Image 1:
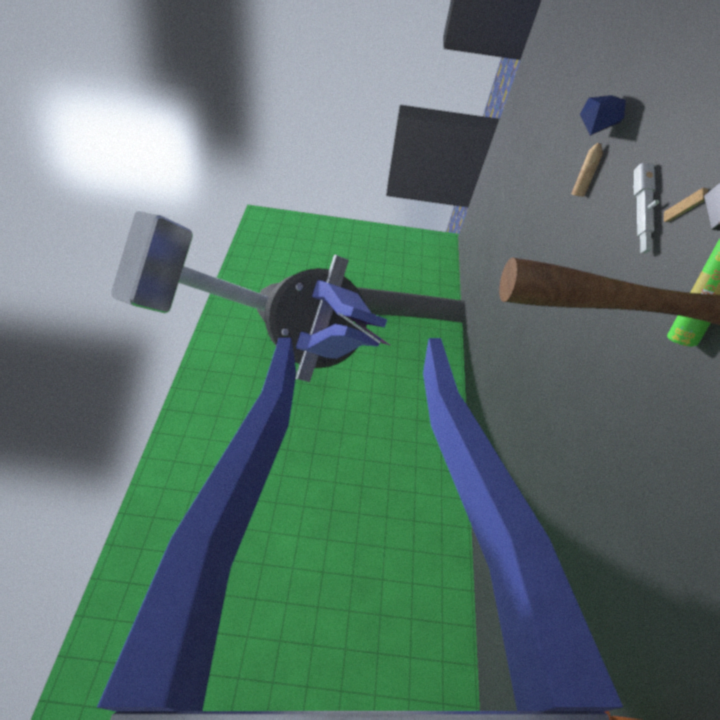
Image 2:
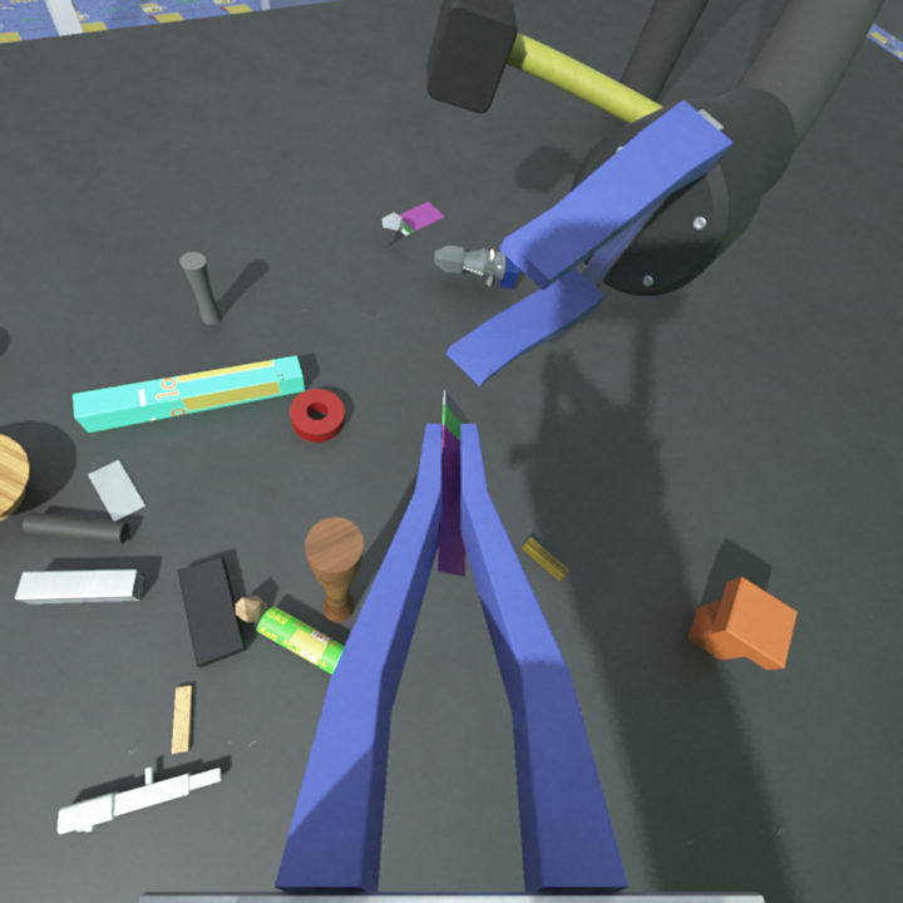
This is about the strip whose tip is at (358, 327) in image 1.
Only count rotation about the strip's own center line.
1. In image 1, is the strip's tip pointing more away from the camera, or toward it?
Toward
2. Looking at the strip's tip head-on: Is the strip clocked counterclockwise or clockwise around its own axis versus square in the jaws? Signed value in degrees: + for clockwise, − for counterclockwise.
18
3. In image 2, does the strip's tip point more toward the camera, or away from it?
Away
